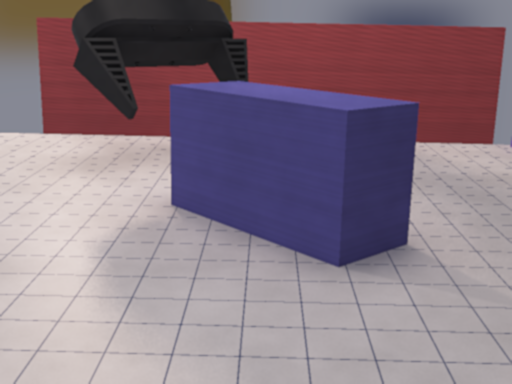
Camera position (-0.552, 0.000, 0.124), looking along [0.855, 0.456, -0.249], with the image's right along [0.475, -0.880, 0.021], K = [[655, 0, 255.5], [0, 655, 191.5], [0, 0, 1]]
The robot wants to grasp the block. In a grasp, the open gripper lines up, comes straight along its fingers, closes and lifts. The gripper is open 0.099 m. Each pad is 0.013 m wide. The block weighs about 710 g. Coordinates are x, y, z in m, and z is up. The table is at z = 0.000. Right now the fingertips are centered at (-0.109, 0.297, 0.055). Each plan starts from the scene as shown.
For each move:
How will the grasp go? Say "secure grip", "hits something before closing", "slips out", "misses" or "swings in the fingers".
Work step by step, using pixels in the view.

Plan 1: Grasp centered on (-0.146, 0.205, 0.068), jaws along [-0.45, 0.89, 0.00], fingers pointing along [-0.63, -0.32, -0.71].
Open fingertips: (200, 105) and (343, 109)
Their height above the table: 0.068 m
Way in: a finger hits the block at (201, 87).
Answer: hits something before closing

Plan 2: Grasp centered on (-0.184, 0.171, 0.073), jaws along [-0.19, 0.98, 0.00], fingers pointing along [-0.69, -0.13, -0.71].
Open fingertips: (218, 104) and (374, 114)
Their height above the table: 0.073 m
Way in: a finger hits the block at (229, 86).
Answer: hits something before closing

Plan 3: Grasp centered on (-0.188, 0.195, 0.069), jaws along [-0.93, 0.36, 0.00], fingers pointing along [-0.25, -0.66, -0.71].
Open fingertips: (193, 119) and (312, 108)
Their height above the table: 0.069 m
Way in: clear.
The fingers overlap it by 0.026 m from their tips.
Width at the pads: 0.062 m
Once gripped, the pads press on it head-on.
Weight: about 710 g
Center of mass: (281, 159)
The pads can hold that.
Answer: secure grip
